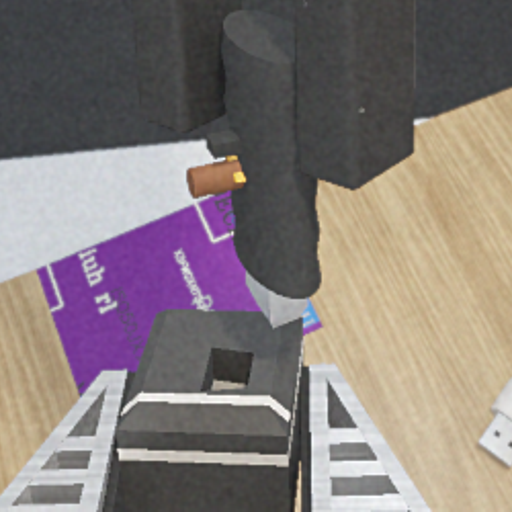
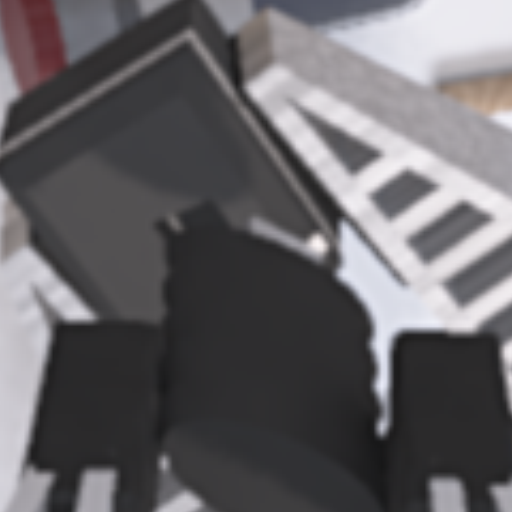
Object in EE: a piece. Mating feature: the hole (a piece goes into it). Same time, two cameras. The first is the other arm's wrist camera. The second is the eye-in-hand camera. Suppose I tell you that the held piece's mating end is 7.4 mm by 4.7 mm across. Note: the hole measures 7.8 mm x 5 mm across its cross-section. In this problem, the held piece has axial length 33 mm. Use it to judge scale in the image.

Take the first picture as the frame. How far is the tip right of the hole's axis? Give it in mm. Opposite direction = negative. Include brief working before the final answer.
Tip at (278, 311), hole at (228, 369)
Gap along the axis ≈ 7.6 mm
Pushed straight in, it lands at (281, 369)
Its miss has a component of 52.7 px right
Scale that way ≈ 8.95 px/mm
Offset = 52.7 / 8.95 = 5.9 mm
=> 5.9
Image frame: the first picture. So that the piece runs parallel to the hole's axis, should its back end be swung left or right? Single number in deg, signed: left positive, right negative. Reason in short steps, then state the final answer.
Tip at (278, 311)
30 mm back along its center line: (266, 59)
If it were straight, that would be at (267, 55)
The difference has a component of 1.6 px left
At about 9.92 px/mm, that's 1.6 / 9.92 = 0.2 mm
Its back end leans asin(0.2 / 30) = 0° that way
=> 0
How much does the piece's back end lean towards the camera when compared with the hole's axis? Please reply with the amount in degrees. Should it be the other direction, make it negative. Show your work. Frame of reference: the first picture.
Tip at (278, 311)
30 mm back along its center line: (266, 59)
If it were straight, that would be at (267, 55)
The difference has a component of 3.3 px towards the camera
At about 3.62 px/mm, that's 3.3 / 3.62 = 0.9 mm
Its back end leans asin(0.9 / 30) = 2° that way, so its tip points away from the camera
=> 2
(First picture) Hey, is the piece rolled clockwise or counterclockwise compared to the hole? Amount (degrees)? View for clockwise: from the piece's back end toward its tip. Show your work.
Across its tip, its midline runs from (264, 314) to (292, 307)
Matched to the hole, that would run from (263, 310) to (293, 311)
So it's rolled about 27° counterclockwise
=> 27 degrees counterclockwise
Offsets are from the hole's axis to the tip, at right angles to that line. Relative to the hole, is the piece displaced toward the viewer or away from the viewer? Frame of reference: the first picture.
Toward the viewer
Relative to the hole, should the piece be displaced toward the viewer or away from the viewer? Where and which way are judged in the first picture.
Away from the viewer
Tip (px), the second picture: (270, 248)
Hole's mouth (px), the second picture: (207, 246)
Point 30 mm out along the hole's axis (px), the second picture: (194, 441)
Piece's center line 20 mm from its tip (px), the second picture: (273, 385)
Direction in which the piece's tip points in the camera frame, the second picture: [-0.02, -0.54, 0.84]
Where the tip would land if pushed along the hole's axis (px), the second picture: (270, 205)
